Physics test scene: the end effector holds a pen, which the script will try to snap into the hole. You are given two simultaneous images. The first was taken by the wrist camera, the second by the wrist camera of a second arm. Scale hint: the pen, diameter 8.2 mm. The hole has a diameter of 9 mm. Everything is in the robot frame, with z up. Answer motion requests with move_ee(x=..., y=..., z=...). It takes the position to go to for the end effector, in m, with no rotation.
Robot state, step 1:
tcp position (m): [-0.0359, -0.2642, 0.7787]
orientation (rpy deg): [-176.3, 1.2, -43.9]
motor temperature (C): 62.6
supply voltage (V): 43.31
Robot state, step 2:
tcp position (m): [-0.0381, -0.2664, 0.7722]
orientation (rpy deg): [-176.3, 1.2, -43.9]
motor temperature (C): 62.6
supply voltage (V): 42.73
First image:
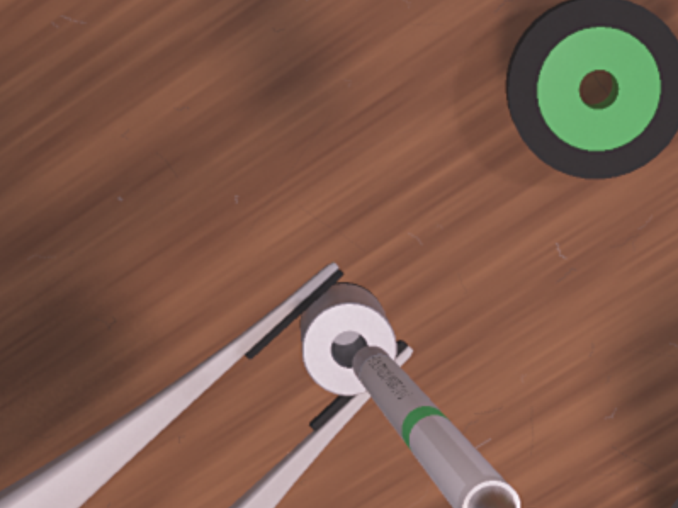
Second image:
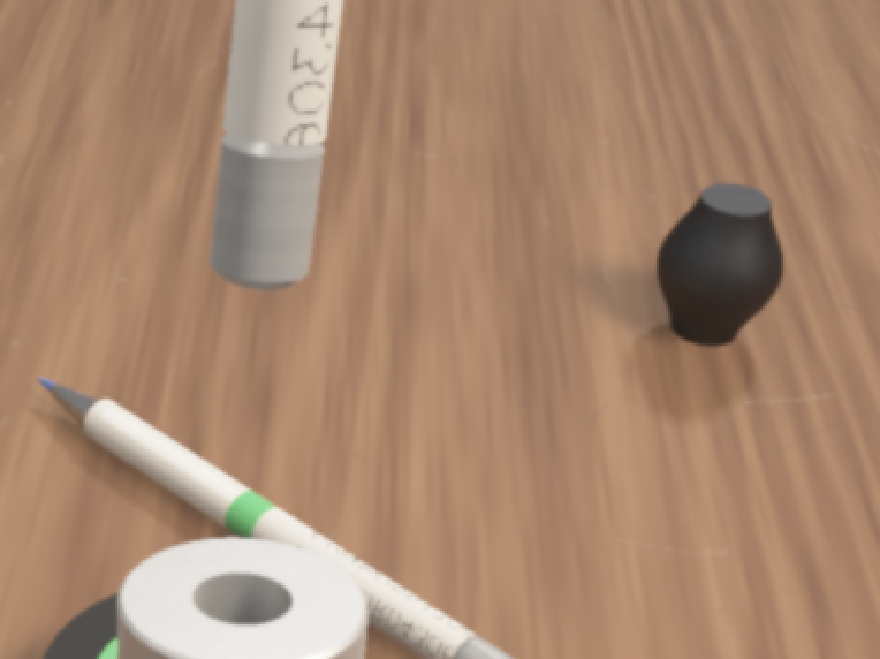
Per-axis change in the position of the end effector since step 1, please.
[-0.0022, -0.0022, -0.0065]
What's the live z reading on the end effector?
0.7722
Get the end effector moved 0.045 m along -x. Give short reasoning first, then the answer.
Now at [-0.0381, -0.2664, 0.7722]
Move by [-0.0450, 0.0000, 0.0000]
x: -0.0381 - 0.0450 = -0.0831
y: -0.2664 + 0.0000 = -0.2664
z: 0.7722 + 0.0000 = 0.7722
Final answer: move_ee(x=-0.0831, y=-0.2664, z=0.7722)
